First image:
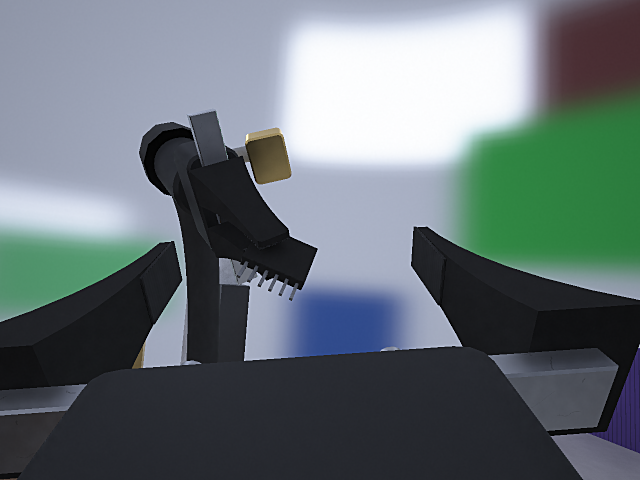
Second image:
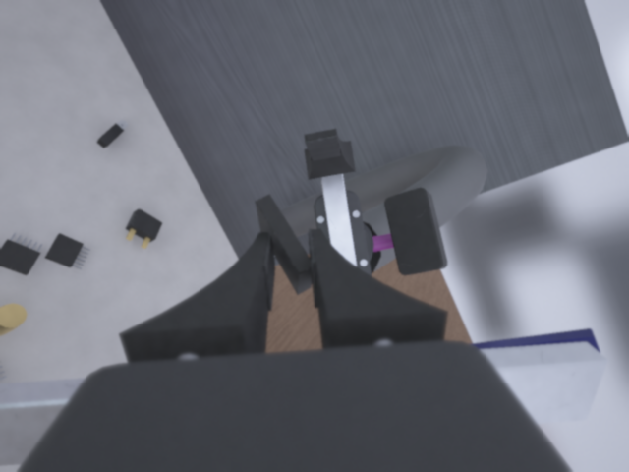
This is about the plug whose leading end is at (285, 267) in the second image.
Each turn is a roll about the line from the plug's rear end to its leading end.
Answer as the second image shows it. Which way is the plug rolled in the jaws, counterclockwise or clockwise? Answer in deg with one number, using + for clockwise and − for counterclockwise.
-27

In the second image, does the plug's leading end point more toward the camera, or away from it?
away

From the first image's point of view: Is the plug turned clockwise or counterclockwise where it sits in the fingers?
clockwise

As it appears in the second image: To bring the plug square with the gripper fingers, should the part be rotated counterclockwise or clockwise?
clockwise
